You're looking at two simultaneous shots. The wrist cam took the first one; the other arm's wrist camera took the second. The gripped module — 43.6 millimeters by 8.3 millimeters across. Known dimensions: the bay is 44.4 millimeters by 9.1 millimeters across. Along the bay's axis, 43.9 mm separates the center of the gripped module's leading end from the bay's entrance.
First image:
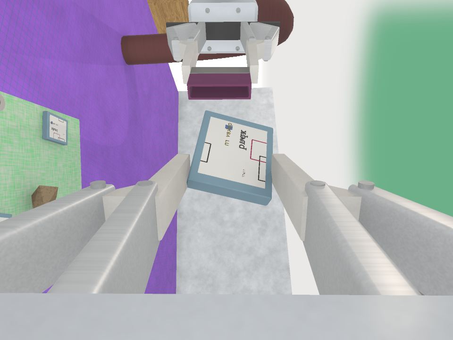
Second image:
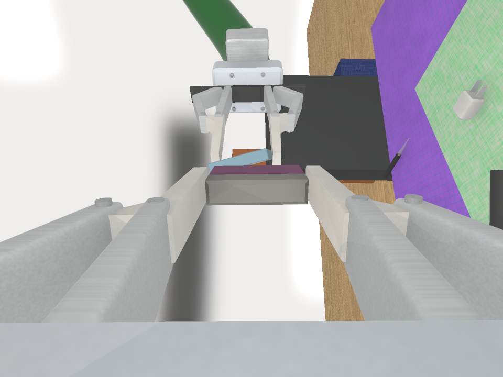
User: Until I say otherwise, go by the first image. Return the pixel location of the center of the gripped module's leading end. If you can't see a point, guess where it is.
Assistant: x=238, y=123

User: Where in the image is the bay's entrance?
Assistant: x=219, y=92

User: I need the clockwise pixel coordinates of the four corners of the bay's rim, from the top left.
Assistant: x=189, y=86, x=249, y=86, x=248, y=97, x=190, y=97

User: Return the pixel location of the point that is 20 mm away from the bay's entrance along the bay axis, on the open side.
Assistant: x=218, y=105

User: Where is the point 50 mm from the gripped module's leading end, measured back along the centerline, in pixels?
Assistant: x=229, y=189

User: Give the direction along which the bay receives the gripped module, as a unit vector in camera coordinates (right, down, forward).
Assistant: [0.01, -0.66, 0.75]

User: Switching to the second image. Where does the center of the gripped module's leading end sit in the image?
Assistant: x=237, y=161

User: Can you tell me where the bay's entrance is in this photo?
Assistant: x=256, y=175

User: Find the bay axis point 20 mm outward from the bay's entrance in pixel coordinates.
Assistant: x=256, y=168

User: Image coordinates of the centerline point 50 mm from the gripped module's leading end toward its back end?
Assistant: x=247, y=160

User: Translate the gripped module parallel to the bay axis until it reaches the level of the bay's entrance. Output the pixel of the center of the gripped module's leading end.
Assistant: x=233, y=175

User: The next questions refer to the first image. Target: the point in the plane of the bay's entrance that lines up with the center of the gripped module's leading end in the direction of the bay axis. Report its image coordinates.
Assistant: x=236, y=91

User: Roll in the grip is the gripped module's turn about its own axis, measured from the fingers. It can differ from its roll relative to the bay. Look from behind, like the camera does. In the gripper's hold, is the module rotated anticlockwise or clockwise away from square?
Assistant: It's rotated clockwise by 14 degrees.

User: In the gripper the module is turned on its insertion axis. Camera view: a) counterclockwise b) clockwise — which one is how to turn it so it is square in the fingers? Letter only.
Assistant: a

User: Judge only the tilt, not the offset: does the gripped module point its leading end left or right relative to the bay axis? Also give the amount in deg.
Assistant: right, 6°

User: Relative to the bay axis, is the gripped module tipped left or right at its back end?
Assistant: left

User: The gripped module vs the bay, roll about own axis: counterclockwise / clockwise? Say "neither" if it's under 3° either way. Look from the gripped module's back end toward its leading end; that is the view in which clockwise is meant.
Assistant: clockwise

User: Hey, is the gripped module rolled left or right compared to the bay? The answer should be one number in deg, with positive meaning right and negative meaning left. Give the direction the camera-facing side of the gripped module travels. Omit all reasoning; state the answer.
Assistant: 15

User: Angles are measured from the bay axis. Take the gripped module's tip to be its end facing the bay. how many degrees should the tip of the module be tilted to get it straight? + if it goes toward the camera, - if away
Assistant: -10°
